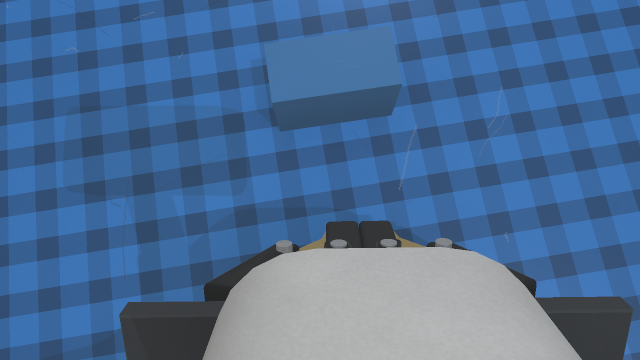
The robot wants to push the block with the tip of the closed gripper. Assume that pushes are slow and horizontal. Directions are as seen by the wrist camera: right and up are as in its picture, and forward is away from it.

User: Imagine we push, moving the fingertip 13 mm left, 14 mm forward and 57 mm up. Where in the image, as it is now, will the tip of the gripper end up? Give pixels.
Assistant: (319, 73)

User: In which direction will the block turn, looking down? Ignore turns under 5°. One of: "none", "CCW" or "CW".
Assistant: CW

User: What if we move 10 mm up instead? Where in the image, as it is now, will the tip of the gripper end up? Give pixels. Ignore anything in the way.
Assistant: (358, 210)

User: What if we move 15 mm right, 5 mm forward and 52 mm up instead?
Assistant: (403, 83)

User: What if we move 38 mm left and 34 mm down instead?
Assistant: (241, 350)

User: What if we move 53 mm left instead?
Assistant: (192, 242)
